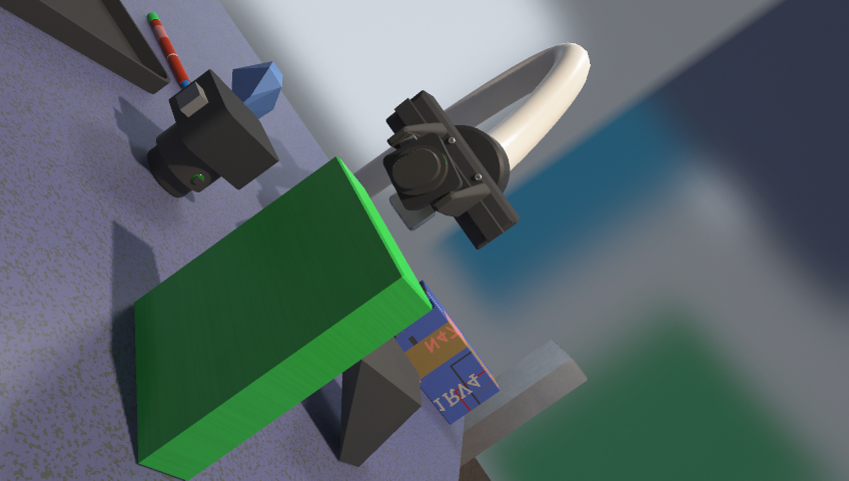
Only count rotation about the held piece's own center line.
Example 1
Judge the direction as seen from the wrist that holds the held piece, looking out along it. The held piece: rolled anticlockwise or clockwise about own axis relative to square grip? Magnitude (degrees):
9° anticlockwise
